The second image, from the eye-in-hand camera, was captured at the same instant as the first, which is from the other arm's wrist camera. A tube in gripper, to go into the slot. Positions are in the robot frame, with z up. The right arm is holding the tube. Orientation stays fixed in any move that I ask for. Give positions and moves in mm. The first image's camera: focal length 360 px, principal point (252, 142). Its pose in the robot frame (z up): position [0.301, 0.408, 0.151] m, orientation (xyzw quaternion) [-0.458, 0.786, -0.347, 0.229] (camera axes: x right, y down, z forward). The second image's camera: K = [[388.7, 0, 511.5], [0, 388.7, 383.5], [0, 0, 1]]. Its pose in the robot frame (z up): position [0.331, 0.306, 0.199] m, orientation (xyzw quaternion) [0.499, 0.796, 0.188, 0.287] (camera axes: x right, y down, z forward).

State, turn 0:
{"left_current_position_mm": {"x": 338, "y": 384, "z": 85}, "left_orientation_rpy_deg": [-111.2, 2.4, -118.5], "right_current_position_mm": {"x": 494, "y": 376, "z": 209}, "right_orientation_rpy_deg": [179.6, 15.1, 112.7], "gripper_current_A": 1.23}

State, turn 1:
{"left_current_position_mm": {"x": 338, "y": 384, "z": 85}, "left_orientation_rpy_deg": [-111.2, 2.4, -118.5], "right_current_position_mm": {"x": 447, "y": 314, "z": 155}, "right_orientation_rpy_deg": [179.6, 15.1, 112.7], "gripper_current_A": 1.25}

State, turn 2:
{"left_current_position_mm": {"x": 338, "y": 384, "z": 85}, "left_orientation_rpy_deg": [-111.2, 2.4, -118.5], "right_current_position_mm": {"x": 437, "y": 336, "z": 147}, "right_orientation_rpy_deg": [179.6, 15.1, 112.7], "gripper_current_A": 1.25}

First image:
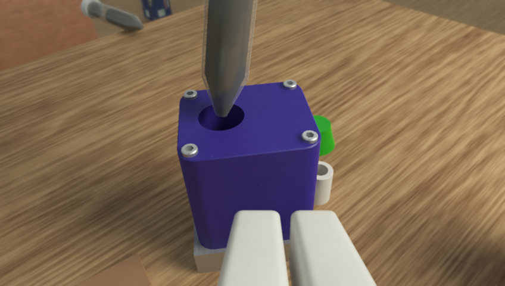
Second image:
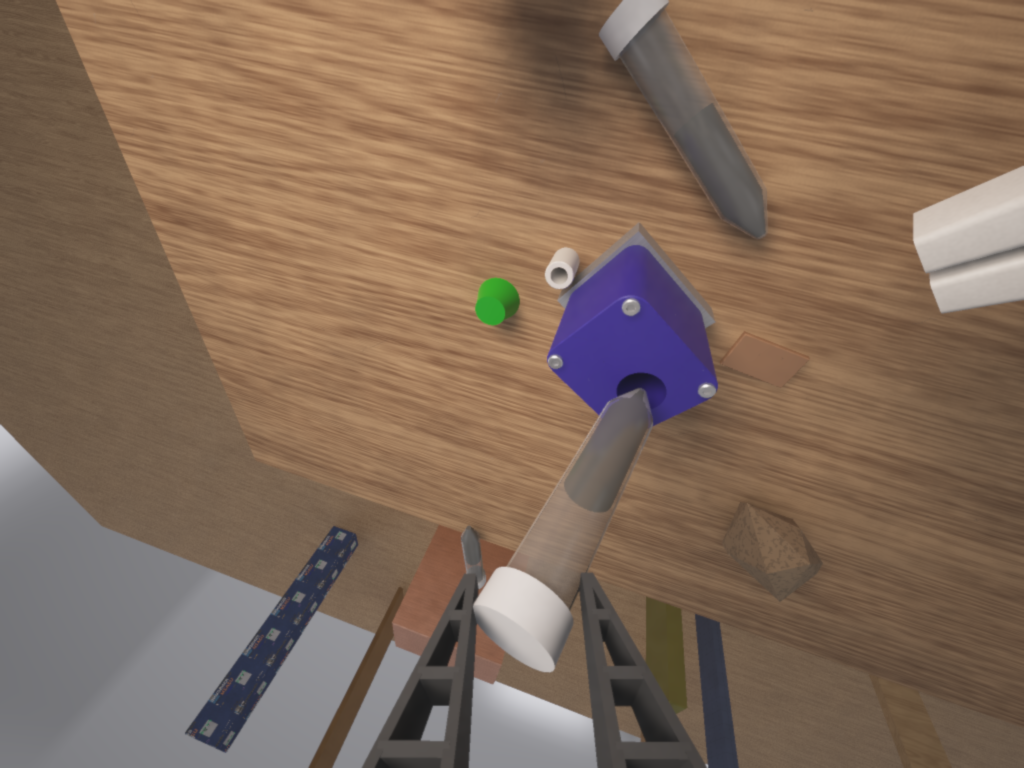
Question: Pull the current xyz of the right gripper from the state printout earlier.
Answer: {"x": 437, "y": 336, "z": 147}
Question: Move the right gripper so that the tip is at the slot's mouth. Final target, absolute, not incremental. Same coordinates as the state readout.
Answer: {"x": 437, "y": 336, "z": 146}
